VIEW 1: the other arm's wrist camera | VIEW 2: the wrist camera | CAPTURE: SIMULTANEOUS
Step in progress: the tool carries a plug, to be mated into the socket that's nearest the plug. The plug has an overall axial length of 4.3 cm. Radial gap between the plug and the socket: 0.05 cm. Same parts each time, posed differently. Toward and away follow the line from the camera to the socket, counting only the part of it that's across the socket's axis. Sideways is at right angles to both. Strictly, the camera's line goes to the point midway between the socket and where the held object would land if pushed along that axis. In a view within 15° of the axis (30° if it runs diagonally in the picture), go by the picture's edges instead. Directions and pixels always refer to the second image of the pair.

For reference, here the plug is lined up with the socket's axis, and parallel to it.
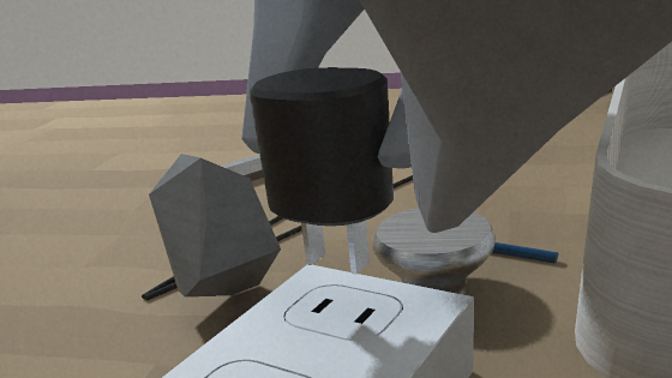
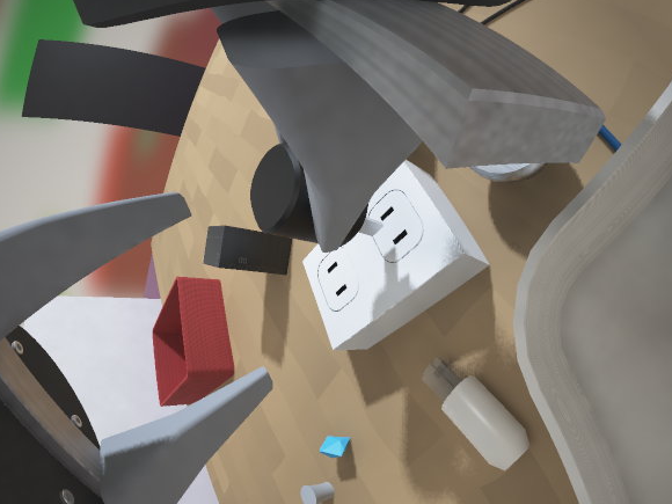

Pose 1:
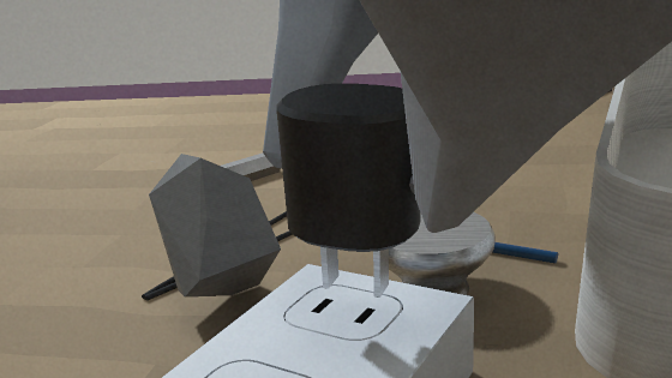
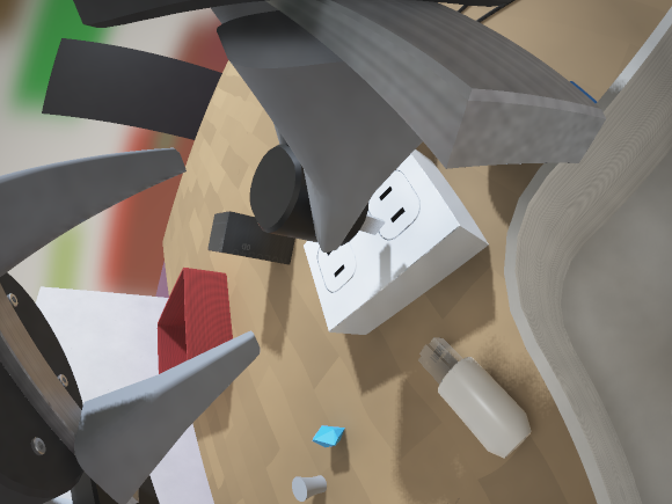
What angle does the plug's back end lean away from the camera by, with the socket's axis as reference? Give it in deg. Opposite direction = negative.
-3
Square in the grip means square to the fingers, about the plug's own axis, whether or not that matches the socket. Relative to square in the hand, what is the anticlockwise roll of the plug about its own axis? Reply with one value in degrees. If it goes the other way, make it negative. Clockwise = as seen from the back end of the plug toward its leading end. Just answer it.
9
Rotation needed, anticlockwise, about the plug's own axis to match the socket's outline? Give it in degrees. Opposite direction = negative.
-9
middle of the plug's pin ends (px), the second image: [371, 217]

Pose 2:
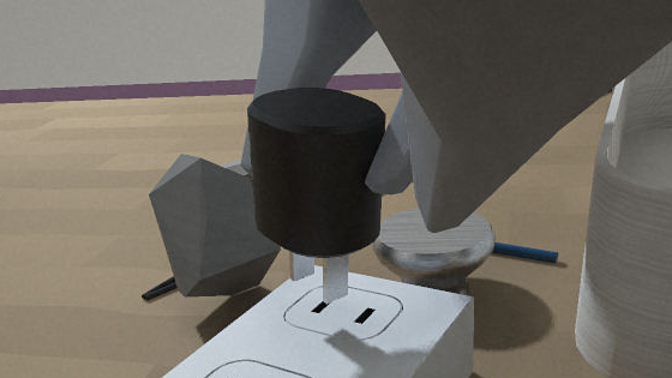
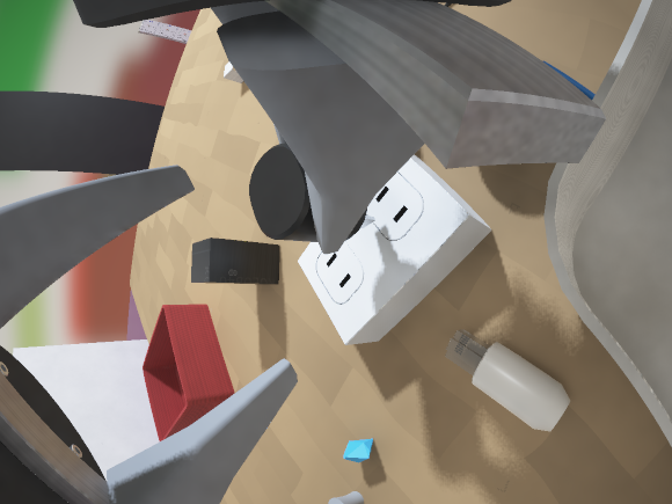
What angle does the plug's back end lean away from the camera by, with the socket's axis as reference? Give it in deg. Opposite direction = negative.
-6
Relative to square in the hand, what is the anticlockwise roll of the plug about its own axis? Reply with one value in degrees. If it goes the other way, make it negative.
-10
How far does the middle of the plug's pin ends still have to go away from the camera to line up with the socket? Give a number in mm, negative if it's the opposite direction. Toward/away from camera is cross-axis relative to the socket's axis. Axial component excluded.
-4
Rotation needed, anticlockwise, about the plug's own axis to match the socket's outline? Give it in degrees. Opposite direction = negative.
19
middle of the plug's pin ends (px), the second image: [362, 208]

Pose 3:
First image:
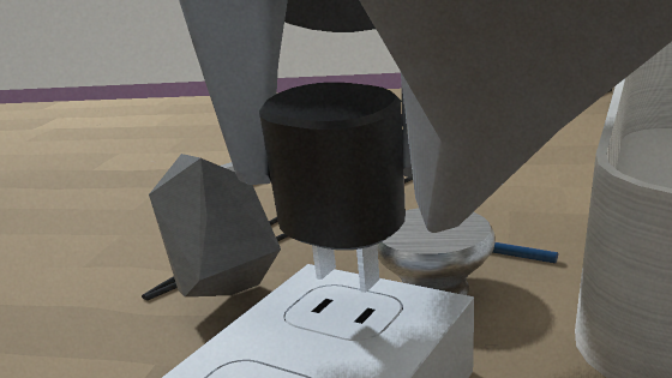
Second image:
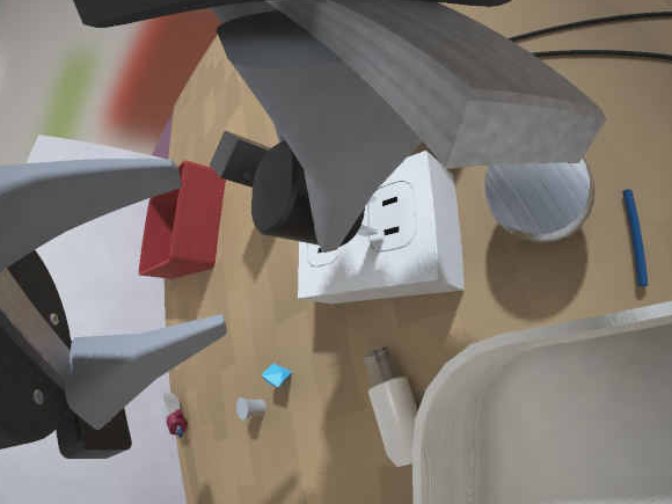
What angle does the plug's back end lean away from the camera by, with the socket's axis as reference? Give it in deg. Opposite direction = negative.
2
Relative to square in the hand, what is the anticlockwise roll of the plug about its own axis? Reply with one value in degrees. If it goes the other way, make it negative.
-29
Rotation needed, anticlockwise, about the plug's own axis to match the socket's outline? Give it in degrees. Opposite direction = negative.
3
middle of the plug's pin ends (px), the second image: [371, 217]
